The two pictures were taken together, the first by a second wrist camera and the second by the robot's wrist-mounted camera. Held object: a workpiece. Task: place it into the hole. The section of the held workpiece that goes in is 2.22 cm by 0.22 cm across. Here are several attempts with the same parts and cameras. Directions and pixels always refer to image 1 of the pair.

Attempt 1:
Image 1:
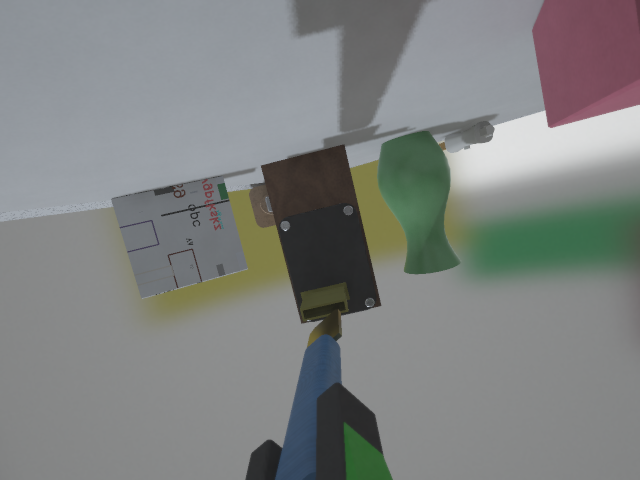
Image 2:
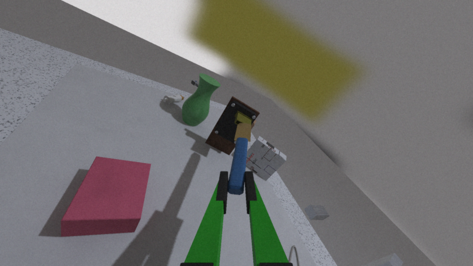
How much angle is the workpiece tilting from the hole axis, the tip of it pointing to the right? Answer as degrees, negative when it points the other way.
+0.7
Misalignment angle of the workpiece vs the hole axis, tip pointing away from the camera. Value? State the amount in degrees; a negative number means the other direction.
+3.4
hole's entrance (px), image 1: (324, 310)

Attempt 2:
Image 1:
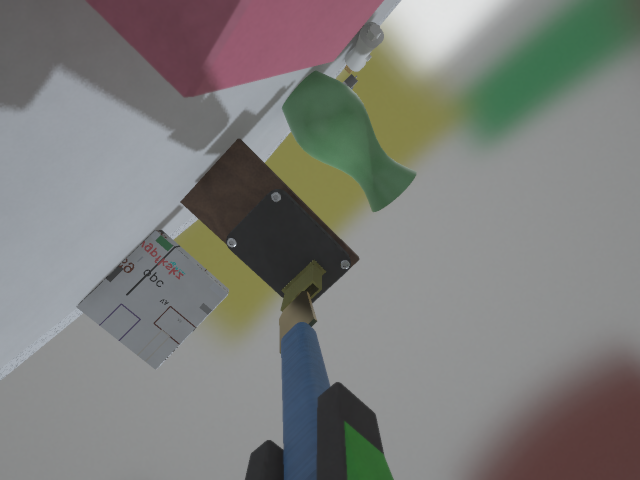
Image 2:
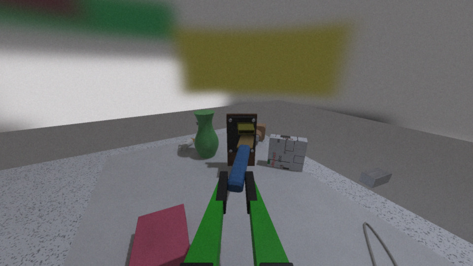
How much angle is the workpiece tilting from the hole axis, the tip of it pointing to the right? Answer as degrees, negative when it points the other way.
-6.3
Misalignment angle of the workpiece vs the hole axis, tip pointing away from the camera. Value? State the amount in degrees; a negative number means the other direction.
+6.8
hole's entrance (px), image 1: (301, 299)

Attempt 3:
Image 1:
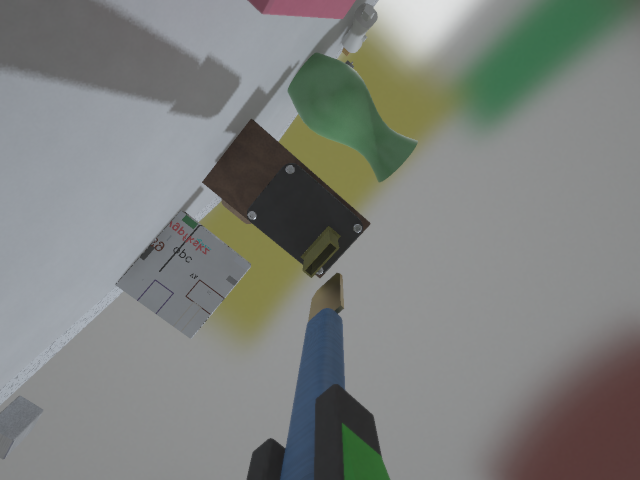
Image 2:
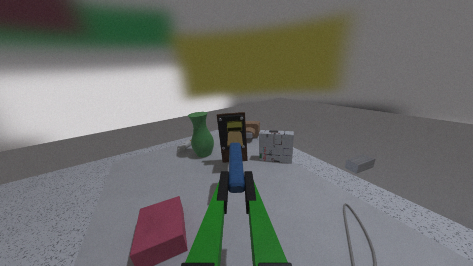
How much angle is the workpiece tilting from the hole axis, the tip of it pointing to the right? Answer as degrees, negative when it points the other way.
+2.6
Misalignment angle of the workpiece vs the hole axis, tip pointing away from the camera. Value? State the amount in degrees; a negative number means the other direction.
+0.6
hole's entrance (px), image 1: (320, 259)

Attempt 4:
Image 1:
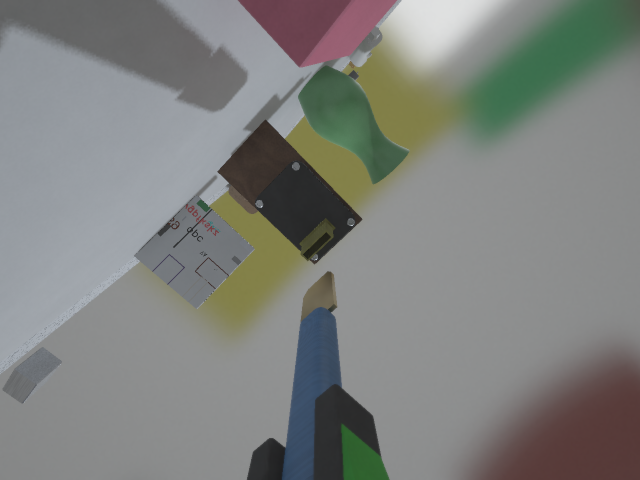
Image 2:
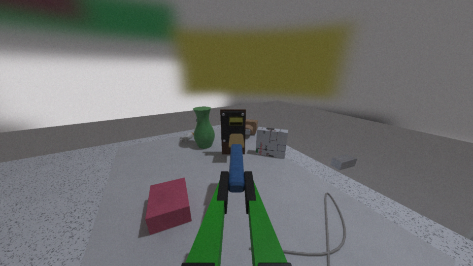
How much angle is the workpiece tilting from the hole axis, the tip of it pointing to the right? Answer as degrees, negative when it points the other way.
0.0
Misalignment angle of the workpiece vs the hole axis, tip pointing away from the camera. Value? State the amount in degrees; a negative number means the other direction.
0.0
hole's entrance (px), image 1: (316, 245)
